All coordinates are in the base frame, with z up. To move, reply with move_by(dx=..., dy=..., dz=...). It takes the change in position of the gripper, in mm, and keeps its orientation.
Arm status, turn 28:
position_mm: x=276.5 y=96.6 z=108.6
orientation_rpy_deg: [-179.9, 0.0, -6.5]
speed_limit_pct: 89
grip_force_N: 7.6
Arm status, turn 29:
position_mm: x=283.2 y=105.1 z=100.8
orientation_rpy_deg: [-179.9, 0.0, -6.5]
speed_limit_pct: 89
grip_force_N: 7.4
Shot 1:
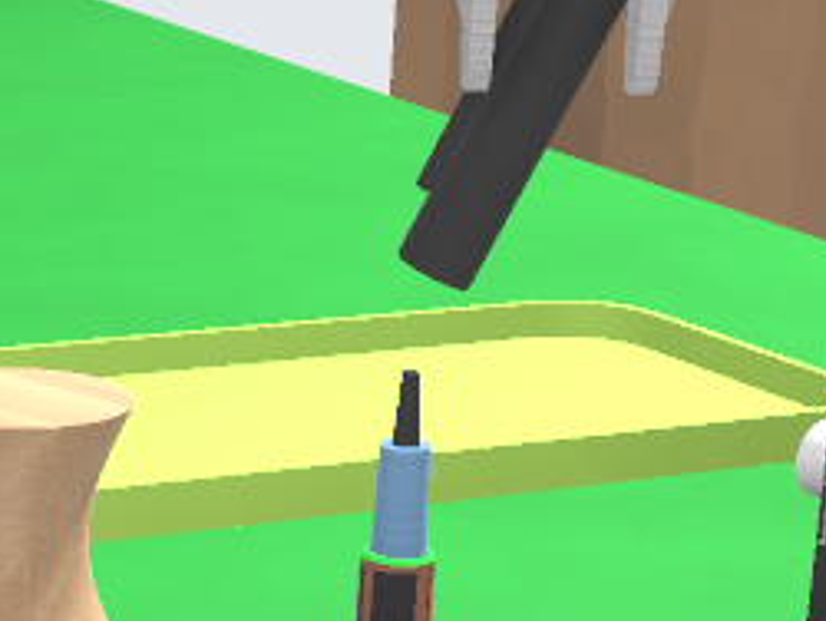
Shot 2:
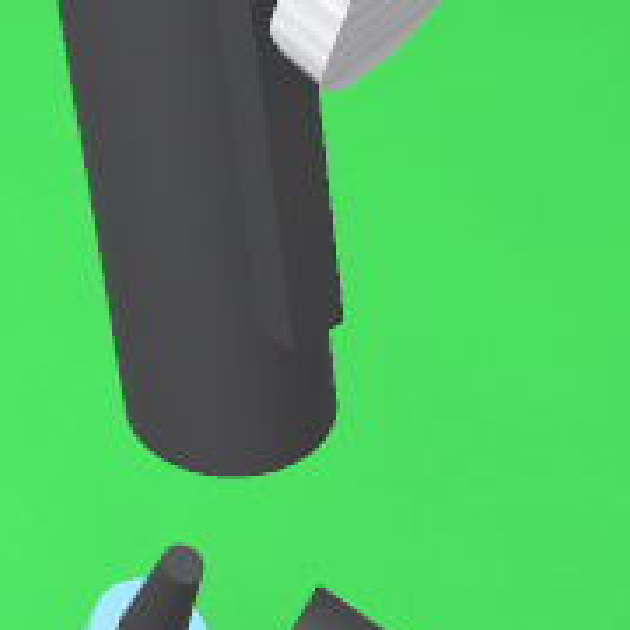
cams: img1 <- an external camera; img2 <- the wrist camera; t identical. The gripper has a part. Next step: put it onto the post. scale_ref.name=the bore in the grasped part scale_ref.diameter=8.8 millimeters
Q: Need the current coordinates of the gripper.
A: x=283.2 y=105.1 z=100.8

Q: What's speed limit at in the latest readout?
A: 89%

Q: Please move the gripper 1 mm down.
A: move_by(dx=0.0, dy=0.0, dz=-1.0)
